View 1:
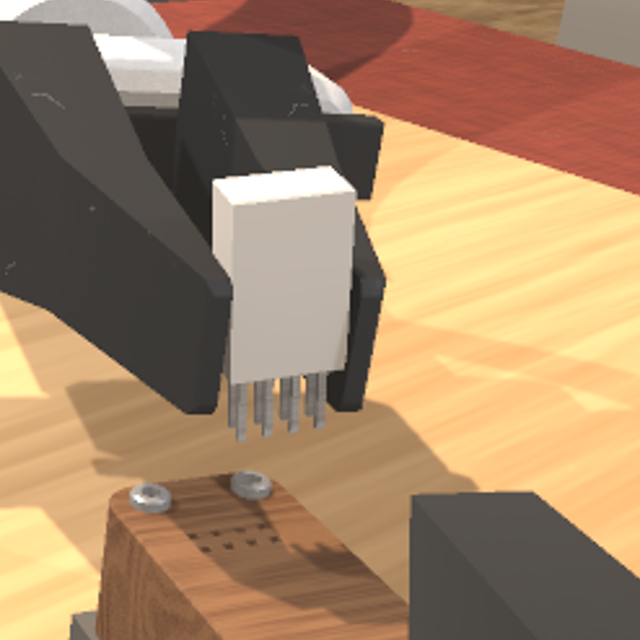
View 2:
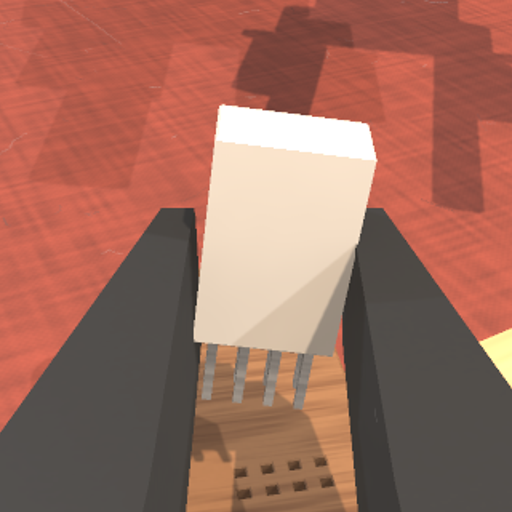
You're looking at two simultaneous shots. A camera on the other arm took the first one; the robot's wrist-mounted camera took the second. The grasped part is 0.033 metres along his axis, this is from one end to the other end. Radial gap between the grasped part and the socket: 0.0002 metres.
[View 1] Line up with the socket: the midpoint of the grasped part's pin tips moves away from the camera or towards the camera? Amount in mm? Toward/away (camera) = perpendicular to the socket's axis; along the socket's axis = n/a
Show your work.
View 1: tip at [275, 427], socket at [234, 536]
View 2: tip at [252, 391], socket at [283, 476]
Let g be the gap along the axis, d the offset away from view 1's camera, and s the offset to the right in view 1
s ≈ 3.0 mm
In view 1 it looks 14.8 mm out along the axis: 0.87 g + 0.49 d = 14.8
In view 2 it looks 9.6 mm out along the axis: 0.66 g - 0.69 d + 0.28 s = 9.6
Solving: g = 15.7 mm, d = 2.3 mm
Answer: towards, 2.3 mm

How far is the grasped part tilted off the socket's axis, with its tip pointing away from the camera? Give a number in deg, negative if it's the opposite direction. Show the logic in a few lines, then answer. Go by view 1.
If it were straight, the grasped part would be seen about 65° from end-on
It's seen about 60° from end-on
Its tail end leans 65 - 60 = 5° towards the camera, so its tip points away from the camera
Answer: 5

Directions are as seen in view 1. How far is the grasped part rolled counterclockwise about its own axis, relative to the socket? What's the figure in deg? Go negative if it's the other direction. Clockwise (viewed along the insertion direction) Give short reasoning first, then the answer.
Across its tip, its midline runs from [232, 433] to [318, 420]
Matched to the socket, that would run from [235, 437] to [314, 416]
So it's rolled about 10° clockwise
Answer: -10

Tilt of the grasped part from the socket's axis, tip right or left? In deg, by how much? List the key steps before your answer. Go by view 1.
Tip at [275, 427]
30 mm back along its center line: [282, 207]
If it were straight, that would be at [312, 202]
The difference has a component of 28.3 px left
At about 8.44 px/mm, that's 28.3 / 8.44 = 3.4 mm
Its tail end leans asin(3.4 / 30) = 7° that way, so its tip points right
Answer: right, 7°
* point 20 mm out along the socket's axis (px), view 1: [255, 400]
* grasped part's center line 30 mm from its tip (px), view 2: [291, 157]
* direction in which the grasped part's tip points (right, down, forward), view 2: [-0.14, 0.83, 0.54]
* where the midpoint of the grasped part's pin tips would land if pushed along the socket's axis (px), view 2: [254, 482]
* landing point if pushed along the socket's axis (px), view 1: [258, 531]

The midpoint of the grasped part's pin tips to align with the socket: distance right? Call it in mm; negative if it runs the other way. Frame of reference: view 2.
3.7

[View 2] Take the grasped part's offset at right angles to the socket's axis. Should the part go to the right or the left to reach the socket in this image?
The right

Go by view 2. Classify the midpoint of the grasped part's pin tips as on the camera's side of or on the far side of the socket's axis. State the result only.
camera's side

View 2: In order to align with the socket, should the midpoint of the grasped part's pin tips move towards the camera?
no
